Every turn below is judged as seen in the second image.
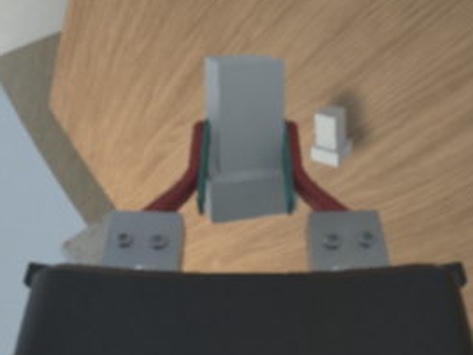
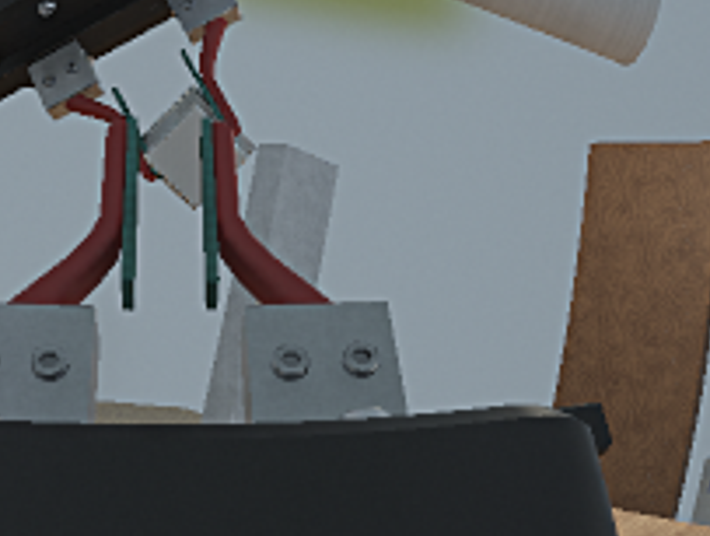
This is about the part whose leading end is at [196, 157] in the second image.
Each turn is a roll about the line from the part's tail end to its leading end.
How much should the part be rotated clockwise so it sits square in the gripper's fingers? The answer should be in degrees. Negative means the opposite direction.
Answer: +16

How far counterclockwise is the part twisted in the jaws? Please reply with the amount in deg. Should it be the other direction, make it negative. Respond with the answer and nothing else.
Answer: +16
